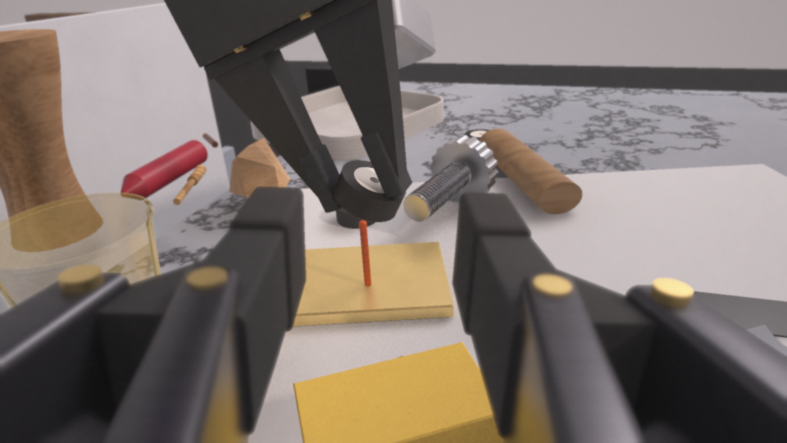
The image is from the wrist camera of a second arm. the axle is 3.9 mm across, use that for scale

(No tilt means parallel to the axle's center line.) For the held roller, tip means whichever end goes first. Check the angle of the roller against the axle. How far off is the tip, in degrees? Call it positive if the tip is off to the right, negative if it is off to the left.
-23°

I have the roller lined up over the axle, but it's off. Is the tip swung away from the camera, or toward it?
Away from the camera.

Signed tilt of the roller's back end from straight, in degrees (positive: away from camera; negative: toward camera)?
-10°

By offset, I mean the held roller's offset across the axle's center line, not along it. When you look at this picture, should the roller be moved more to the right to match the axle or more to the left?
left

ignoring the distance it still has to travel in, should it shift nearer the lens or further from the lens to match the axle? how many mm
further from the lens, 23.1 mm

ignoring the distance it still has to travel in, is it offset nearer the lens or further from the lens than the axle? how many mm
nearer the lens, 23.1 mm
